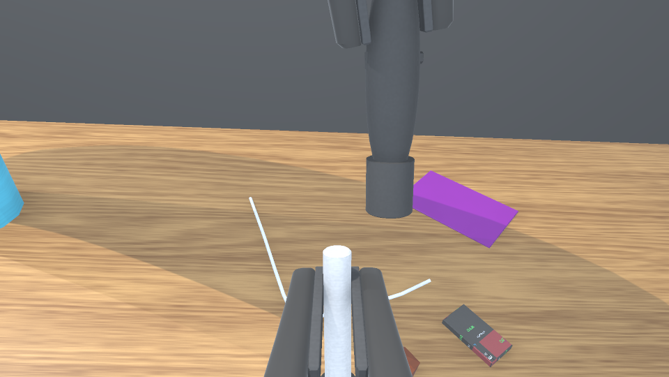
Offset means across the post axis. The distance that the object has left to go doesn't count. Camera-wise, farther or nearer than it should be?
Farther

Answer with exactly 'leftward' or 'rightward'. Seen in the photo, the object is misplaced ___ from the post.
rightward

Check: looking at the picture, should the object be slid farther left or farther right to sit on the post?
Farther left

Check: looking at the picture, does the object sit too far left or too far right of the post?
Too far right
